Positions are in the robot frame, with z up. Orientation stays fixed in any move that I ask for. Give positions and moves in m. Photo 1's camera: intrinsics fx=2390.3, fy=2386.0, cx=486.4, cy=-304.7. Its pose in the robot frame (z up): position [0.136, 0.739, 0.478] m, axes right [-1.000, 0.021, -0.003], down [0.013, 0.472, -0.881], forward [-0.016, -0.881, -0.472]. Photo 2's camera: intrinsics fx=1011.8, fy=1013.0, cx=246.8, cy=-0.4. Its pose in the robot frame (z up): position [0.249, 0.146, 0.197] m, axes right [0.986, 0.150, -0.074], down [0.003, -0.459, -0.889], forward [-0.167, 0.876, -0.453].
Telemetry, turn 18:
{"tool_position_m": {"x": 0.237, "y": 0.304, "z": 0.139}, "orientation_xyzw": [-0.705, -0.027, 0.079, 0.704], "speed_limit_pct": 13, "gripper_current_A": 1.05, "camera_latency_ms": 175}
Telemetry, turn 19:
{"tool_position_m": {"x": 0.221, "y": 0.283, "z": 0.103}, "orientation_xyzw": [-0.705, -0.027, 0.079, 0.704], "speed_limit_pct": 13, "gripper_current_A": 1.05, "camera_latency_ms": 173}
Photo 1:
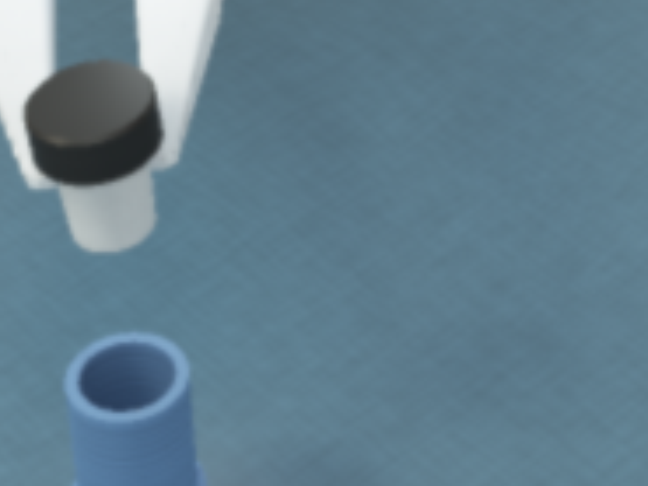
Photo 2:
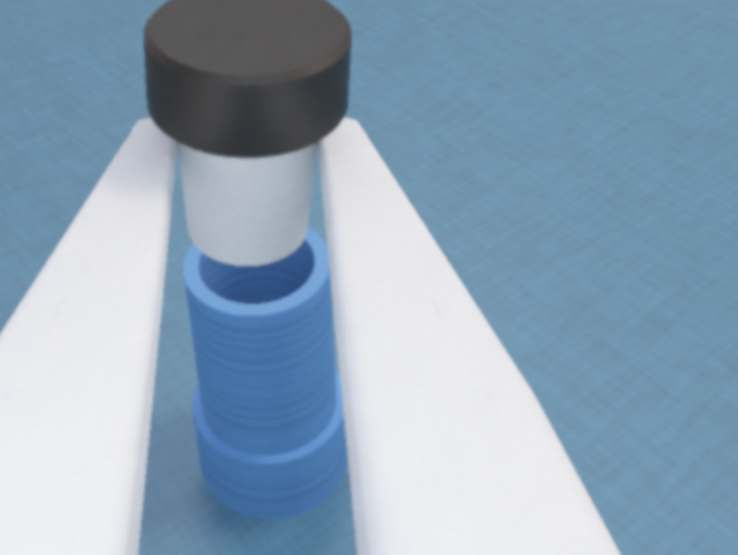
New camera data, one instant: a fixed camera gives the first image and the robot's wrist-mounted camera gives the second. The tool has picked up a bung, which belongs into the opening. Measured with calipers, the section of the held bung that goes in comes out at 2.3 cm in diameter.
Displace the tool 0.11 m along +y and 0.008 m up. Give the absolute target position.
{"x": 0.221, "y": 0.393, "z": 0.111}
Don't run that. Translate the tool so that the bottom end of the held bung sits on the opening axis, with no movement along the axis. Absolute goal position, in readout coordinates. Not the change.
{"x": 0.217, "y": 0.306, "z": 0.103}
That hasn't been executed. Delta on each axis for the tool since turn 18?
{"x": -0.016, "y": -0.021, "z": -0.036}
